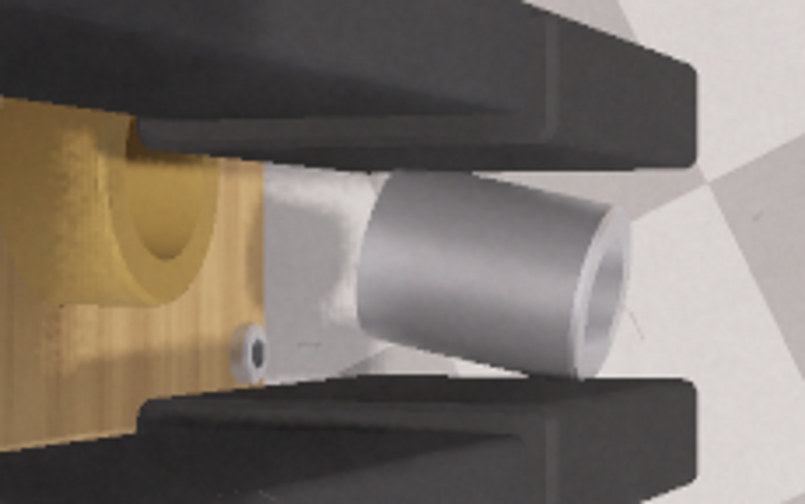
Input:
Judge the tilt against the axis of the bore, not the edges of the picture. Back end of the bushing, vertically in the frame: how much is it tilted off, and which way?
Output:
12°, down

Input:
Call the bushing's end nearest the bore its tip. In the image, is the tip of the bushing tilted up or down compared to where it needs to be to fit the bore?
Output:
up

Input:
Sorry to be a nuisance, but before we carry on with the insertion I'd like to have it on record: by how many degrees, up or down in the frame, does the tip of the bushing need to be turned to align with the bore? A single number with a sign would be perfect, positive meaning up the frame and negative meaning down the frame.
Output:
-12°

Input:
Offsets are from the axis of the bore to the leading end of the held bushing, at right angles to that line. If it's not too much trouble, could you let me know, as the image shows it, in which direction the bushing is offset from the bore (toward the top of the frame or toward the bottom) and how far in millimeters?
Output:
Toward the bottom of the frame, 5.7 mm

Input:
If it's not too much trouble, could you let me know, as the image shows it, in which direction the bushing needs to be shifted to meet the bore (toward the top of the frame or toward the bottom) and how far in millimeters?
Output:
Toward the top of the frame, 5.7 mm

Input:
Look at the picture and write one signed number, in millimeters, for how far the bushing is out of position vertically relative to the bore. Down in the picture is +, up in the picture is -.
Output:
+5.7 mm
